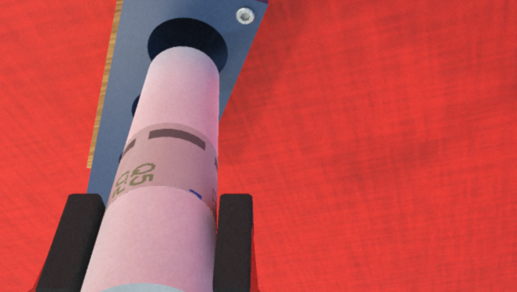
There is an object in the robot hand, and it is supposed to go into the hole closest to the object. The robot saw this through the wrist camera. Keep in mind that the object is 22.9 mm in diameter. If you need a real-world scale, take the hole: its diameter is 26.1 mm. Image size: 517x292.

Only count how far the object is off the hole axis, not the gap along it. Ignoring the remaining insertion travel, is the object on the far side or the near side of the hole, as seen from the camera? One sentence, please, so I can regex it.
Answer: It is on the far side.

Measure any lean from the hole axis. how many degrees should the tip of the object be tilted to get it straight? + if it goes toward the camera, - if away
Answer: +13°
